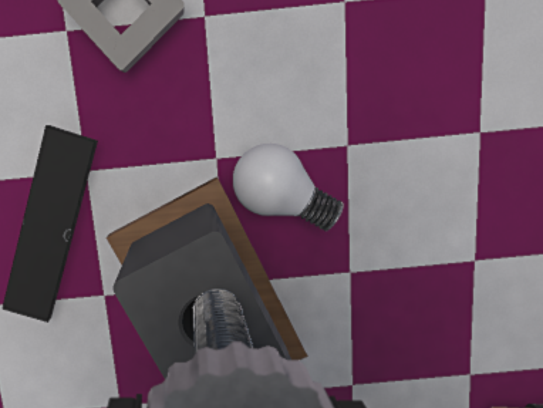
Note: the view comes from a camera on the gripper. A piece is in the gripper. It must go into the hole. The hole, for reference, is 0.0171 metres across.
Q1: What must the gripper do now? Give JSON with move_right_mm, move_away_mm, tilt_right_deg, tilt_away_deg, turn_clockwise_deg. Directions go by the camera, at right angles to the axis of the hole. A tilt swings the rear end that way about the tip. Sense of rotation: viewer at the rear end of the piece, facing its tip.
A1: {"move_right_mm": -3.3, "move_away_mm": 4.1, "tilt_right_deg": 0, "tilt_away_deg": 0, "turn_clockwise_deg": 0}
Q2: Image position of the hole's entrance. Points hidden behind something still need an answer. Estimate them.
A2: (208, 322)
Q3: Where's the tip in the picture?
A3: (217, 310)
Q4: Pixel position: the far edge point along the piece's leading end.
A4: (219, 331)
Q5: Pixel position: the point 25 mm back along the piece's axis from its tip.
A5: (221, 339)
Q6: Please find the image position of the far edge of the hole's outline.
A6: (211, 346)
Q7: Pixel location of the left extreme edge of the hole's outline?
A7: (182, 325)
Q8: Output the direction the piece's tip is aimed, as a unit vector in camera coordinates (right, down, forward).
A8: [0.00, -0.28, 0.96]
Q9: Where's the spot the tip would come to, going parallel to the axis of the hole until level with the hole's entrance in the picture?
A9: (217, 309)
